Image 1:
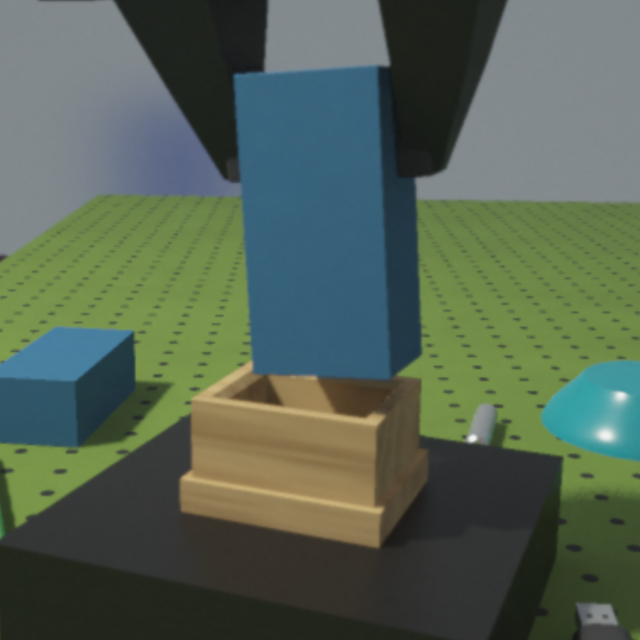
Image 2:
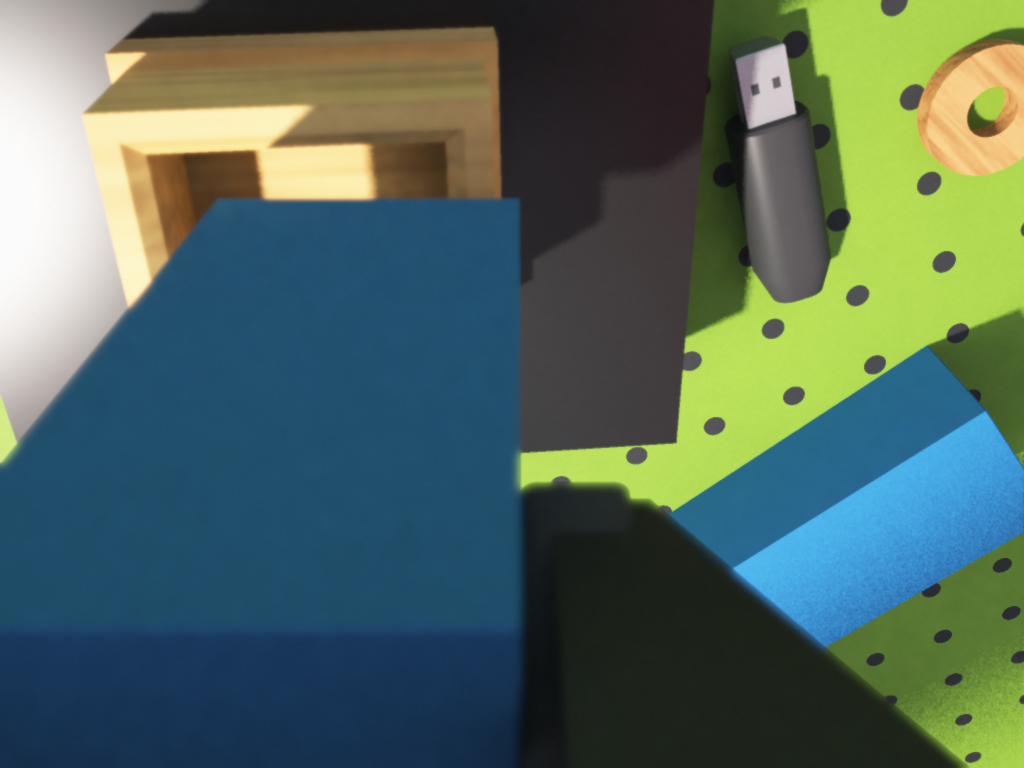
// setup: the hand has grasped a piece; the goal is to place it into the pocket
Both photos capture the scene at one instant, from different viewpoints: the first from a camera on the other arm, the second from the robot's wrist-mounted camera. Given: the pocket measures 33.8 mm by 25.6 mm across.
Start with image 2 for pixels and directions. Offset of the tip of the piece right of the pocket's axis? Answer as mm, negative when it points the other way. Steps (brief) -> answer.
Tip at [376, 300], pocket at [310, 258]
Gap along the axis ≈ 7.4 mm
Pushed straight in, it lands at [378, 273]
Its miss has a component of 70.2 px right
Scale that way ≈ 8.53 px/mm
Offset = 70.2 / 8.53 = 8.2 mm
Final answer: +8.2
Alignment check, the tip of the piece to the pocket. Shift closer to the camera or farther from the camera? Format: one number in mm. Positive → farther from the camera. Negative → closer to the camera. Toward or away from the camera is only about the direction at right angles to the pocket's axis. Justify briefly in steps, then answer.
Image 2: tip at [376, 300], pocket at [310, 258]
Image 1: tip at [339, 365], pocket at [310, 388]
Let g be the gap along the axis, d the offset away from image 2's camera, and s the offset to the right in image 2
s ≈ 8.2 mm
In image 2 it looks 3.0 mm out along the axis: 0.42 g + 0.9 d - 0.07 s = 3.0
In image 1 it looks 5.4 mm out along the axis: 0.95 g - 0.26 d - 0.18 s = 5.4
Solving: g = 7.4 mm, d = 0.5 mm
Final answer: -0.5
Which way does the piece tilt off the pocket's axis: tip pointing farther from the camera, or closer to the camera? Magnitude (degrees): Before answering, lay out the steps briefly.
Tip at [376, 300]
50 mm back along its center line: [287, 597]
If it were straight, that would be at [353, 617]
The difference has a component of 11.5 px closer to the camera
At about 10.53 px/mm, that's 11.5 / 10.53 = 1.1 mm
Its tail end leans asin(1.1 / 50) = 1° that way, so its tip points farther from the camera
Final answer: Farther, 1°
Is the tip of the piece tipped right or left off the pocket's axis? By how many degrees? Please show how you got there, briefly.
Tip at [376, 300]
50 mm back along its center line: [287, 597]
If it were straight, that would be at [353, 617]
The difference has a component of 68.9 px left
At about 14.42 px/mm, that's 68.9 / 14.42 = 4.8 mm
Its tail end leans asin(4.8 / 50) = 6° that way, so its tip points right
Final answer: Right, 6°
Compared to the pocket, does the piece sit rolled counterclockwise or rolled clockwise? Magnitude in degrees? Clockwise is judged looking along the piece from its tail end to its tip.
Clockwise, 1°
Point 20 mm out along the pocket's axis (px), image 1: [311, 306]
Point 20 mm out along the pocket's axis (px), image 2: [292, 340]
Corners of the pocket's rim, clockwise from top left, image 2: [141, 159], [447, 147], [457, 344], [184, 359]
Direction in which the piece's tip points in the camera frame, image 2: [0.00, -0.48, 0.88]
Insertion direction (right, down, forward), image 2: [-0.09, -0.52, 0.85]
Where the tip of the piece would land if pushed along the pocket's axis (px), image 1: [338, 395]
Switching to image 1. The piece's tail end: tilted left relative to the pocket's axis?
Yes
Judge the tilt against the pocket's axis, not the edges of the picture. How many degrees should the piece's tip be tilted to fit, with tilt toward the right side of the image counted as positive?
-4°
